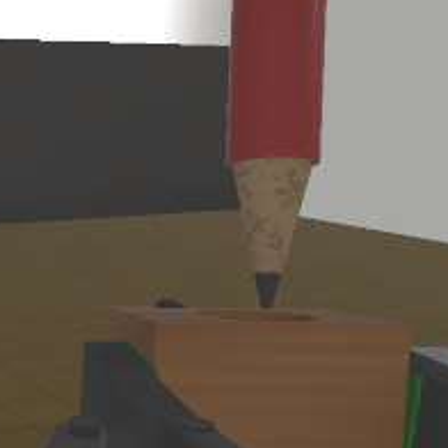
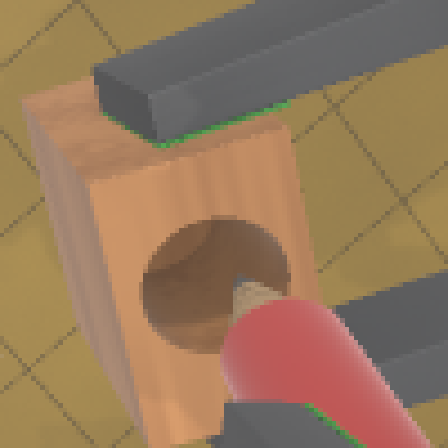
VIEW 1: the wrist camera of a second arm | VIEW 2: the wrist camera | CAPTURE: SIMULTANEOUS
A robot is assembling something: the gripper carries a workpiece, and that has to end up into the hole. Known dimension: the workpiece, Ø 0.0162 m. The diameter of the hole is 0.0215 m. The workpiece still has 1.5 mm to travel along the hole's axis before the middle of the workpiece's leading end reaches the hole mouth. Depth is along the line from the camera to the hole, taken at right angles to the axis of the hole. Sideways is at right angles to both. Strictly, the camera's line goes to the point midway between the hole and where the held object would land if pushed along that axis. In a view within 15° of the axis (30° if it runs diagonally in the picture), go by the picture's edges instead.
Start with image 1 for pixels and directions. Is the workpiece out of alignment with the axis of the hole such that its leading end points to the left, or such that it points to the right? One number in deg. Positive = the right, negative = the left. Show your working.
Leading end at (266, 309)
50 mm back along its center line: (276, 46)
If it were straight, that would be at (281, 38)
The difference has a component of 4.1 px to the left
At about 5.99 px/mm, that's 4.1 / 5.99 = 0.7 mm
Its tail end leans asin(0.7 / 50) = 1° that way, so its leading end points to the right
Final answer: +1
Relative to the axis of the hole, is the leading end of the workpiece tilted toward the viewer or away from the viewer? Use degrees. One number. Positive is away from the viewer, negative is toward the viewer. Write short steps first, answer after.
Leading end at (266, 309)
50 mm back along its center line: (276, 46)
If it were straight, that would be at (281, 38)
The difference has a component of 5.9 px away from the viewer
At about 1.11 px/mm, that's 5.9 / 1.11 = 5.3 mm
Its tail end leans asin(5.3 / 50) = 6° that way, so its leading end points toward the viewer
Final answer: -6
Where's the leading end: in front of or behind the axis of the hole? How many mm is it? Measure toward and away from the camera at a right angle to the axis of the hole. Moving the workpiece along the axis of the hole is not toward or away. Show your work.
Image 1: leading end at (266, 309), hole at (255, 315)
Image 2: leading end at (240, 280), hole at (215, 286)
Let g be the gap along the axis, d the offset away from image 1's camera, and s the offset to the right in image 1
s ≈ 1.9 mm
In image 1 it looks 1.2 mm out along the axis: 1.0 g + 0.1 d = 1.2
In image 2 it looks 1.4 mm out along the axis: 0.46 g - 0.67 d - 0.58 s = 1.4
Solving: g = 1.5 mm, d = -2.7 mm
Final answer: 2.7 mm in front
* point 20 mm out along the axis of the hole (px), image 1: (260, 211)
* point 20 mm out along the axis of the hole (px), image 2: (261, 340)
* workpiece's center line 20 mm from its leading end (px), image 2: (272, 334)
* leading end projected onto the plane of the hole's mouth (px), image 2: (236, 276)
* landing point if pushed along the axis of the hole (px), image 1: (265, 317)
